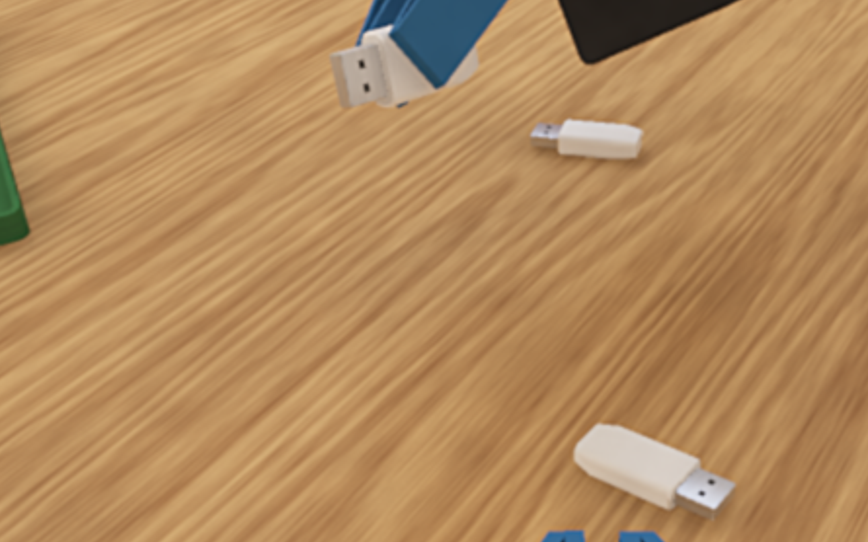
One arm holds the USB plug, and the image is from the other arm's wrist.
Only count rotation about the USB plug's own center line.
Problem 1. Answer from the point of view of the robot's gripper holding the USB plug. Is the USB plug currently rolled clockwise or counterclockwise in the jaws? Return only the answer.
counterclockwise
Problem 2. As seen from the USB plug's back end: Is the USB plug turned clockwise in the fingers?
no
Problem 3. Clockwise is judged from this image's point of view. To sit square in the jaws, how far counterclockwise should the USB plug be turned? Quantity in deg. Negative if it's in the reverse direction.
16.5
